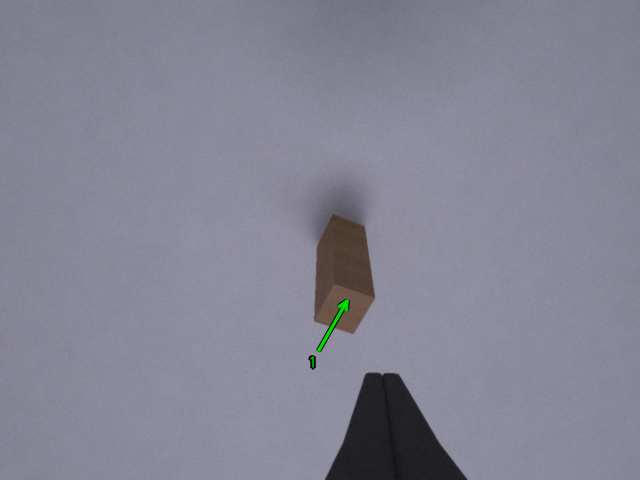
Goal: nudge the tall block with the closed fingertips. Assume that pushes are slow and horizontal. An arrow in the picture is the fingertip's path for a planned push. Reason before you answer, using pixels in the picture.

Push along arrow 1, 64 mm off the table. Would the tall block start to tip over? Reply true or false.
Center of mass: (342, 268)
Path: (319, 350) to (346, 301)
The push is 64 mm up, and the edge of the base is 14 mm past the center of mass.
Tipping takes table friction over about 0.2, and most tables have more.
Answer: true
